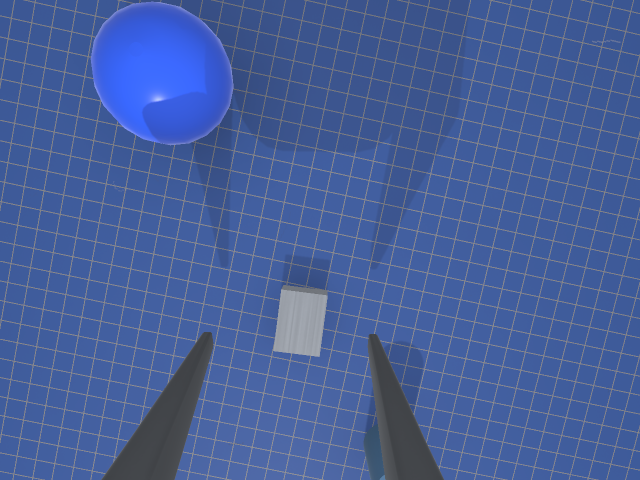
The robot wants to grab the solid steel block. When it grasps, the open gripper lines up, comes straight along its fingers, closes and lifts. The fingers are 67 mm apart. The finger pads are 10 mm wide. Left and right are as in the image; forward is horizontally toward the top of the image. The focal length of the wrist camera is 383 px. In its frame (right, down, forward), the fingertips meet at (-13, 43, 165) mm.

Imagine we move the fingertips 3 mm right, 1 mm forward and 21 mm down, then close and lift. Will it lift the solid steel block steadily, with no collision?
Yes

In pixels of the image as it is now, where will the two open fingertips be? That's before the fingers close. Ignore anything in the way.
(231, 324) and (369, 325)
